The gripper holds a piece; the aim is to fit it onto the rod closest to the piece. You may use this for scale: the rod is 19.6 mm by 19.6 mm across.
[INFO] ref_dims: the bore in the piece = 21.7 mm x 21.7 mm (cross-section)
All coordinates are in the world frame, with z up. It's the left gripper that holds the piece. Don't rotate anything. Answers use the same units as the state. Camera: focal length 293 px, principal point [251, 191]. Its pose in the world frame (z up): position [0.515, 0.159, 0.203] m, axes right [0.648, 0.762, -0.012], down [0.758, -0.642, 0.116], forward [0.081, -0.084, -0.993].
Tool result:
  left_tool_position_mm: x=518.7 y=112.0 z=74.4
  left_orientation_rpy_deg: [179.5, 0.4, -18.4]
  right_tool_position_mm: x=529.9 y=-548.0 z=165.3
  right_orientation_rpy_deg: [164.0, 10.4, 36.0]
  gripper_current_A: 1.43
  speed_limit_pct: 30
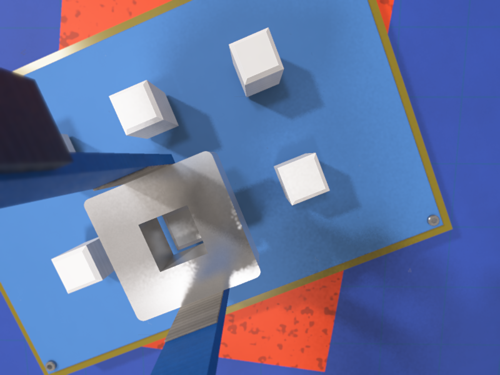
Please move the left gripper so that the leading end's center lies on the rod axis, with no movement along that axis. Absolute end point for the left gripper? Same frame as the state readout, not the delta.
x=519.3 y=112.2 z=74.4
